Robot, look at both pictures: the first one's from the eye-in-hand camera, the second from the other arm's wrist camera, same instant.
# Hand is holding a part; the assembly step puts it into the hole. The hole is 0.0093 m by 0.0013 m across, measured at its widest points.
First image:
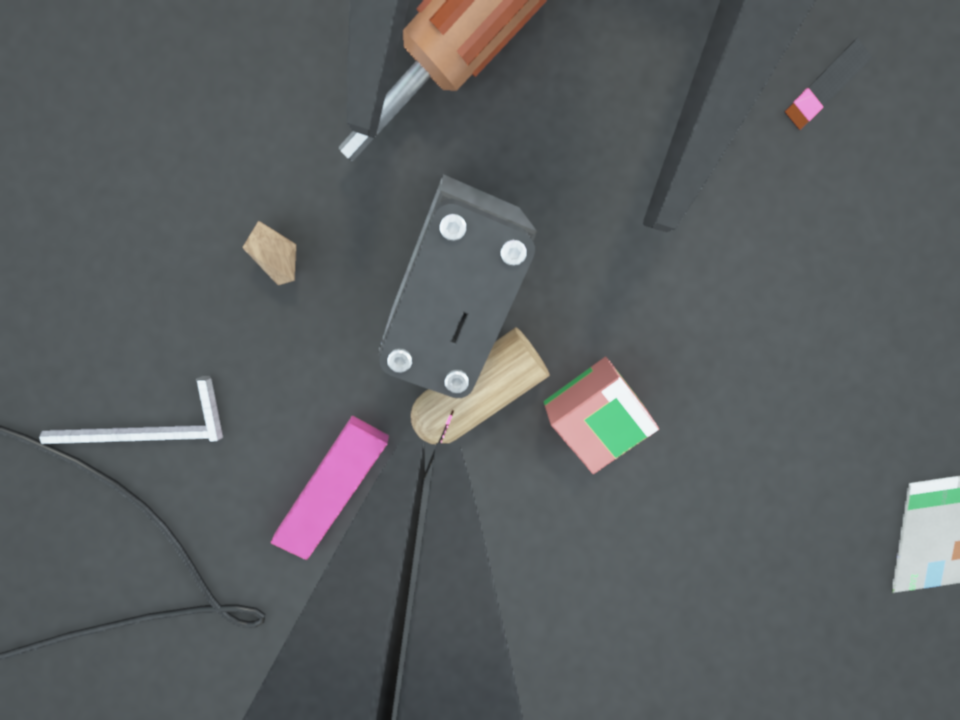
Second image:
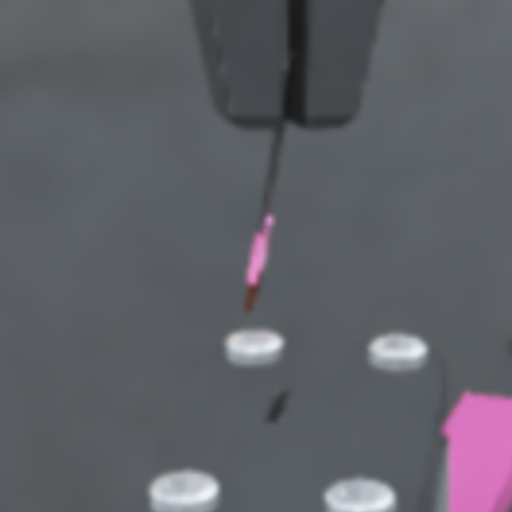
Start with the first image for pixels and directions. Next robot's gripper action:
Tilt the part's back end 10 degrees right and 4 degrees away from the camera, pivoting on its tip. Roll it 2 degrees clockwise, as seen from its back end. Move the part 3.3 mm right and 28.1 mm toward the camera. Then slide it straight in.
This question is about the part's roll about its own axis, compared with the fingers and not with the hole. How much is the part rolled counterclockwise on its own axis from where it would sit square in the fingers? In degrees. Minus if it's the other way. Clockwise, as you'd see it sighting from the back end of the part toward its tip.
-18
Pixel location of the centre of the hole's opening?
[459, 328]
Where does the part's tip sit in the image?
[448, 423]
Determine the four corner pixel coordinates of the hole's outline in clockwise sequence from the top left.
[463, 312], [467, 314], [455, 343], [451, 342]
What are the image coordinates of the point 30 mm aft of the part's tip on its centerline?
[425, 472]
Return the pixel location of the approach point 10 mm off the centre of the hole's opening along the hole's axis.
[459, 340]
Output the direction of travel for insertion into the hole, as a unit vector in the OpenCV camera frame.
[-0.05, -0.38, 0.92]
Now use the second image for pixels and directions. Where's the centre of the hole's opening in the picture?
[277, 405]
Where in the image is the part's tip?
[251, 300]
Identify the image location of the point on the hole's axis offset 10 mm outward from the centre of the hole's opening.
[275, 319]
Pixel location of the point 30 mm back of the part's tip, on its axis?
[290, 62]
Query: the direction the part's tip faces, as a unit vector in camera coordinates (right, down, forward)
[-0.18, 0.88, 0.44]
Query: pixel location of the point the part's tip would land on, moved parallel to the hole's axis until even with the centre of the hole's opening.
[252, 318]
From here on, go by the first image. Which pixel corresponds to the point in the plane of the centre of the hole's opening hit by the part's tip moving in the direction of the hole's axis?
[448, 419]
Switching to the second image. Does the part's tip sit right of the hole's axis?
No
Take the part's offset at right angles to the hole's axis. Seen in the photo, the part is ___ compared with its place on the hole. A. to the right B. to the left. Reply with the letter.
B
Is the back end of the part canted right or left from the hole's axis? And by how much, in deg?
Right, 11 degrees
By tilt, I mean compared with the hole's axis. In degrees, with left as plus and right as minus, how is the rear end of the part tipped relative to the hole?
-11°
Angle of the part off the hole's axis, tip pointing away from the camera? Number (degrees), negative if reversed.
+1
